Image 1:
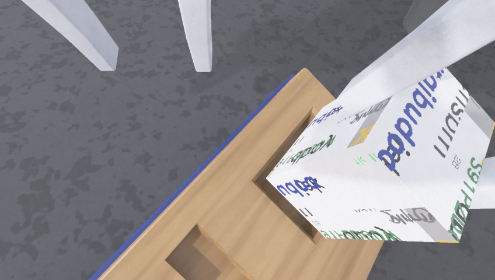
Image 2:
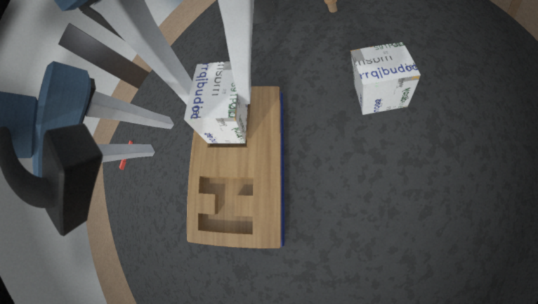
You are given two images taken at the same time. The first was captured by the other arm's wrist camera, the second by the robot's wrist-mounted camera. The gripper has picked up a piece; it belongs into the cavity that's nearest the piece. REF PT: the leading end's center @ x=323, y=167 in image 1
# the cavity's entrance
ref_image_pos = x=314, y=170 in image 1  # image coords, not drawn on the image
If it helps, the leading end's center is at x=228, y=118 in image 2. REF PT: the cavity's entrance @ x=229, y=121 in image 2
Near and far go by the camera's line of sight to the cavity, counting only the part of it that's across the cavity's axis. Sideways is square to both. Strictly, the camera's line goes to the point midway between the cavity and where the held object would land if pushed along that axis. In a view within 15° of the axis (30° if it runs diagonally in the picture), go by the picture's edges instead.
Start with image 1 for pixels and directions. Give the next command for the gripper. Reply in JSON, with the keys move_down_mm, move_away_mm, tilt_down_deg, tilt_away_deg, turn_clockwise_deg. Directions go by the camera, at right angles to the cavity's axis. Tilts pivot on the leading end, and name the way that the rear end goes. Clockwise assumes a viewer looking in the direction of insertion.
{"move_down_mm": -0.3, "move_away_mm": -0.2, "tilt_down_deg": 0, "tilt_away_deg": 0, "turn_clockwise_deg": 0}
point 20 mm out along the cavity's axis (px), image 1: x=339, y=162
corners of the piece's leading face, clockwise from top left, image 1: x=322, y=107, x=371, y=159, x=325, y=238, x=265, y=178
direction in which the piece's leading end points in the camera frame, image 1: [-0.38, 0.28, 0.88]
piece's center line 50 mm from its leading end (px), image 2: x=216, y=94
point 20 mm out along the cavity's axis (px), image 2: x=225, y=113
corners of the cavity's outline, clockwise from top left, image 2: x=214, y=100, x=249, y=99, x=246, y=145, x=209, y=145
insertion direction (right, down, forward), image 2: [-0.02, 0.28, 0.96]
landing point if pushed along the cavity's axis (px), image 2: x=229, y=121
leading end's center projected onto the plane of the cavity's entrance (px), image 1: x=315, y=170
